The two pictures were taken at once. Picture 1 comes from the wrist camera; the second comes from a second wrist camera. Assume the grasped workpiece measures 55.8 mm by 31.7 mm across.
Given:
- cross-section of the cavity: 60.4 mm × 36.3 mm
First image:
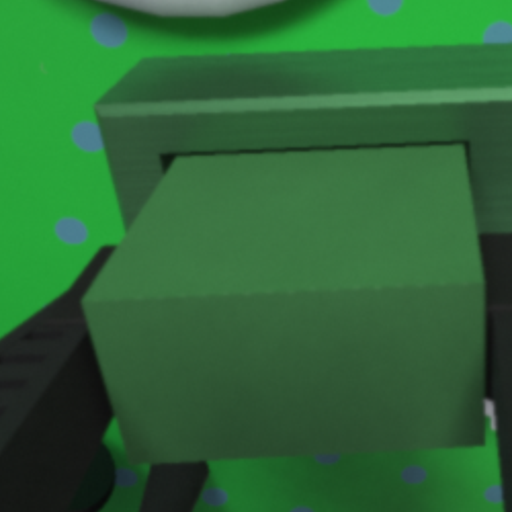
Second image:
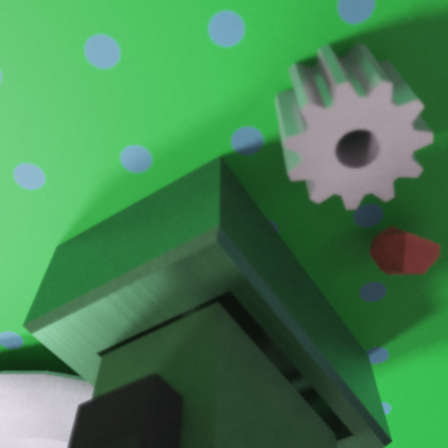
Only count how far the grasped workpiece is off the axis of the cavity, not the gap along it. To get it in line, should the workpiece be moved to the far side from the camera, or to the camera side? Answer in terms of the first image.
To the far side from the camera, 1.7 mm.
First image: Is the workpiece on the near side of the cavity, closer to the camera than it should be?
Yes
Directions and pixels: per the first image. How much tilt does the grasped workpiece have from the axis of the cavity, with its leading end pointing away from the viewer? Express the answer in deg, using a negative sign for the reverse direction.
0
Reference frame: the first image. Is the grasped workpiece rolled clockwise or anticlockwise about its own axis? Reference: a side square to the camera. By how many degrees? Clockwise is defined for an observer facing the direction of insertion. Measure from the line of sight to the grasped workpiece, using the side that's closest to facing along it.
Anticlockwise, 15°
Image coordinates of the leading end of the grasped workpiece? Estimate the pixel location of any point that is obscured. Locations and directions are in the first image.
(328, 220)
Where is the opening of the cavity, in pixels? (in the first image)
(324, 226)
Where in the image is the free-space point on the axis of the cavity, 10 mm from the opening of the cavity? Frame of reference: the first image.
(318, 253)
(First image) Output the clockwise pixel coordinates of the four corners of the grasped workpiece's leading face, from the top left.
(176, 156), (463, 144), (466, 277), (204, 289)
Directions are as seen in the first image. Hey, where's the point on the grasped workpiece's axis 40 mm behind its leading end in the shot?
(301, 357)
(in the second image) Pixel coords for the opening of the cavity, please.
(233, 396)
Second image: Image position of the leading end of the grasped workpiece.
(225, 397)
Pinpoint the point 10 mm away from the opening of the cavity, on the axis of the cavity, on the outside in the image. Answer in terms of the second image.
(233, 435)
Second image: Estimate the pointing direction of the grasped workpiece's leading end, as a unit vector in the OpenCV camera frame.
[0.00, -0.51, 0.86]
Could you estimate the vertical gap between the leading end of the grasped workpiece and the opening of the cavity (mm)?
0.2 mm
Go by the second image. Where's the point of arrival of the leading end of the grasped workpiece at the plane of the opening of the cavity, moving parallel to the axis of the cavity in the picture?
(225, 396)
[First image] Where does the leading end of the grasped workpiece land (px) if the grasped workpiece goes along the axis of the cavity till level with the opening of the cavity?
(328, 219)
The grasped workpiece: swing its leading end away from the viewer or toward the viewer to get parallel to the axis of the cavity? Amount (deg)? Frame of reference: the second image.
0°
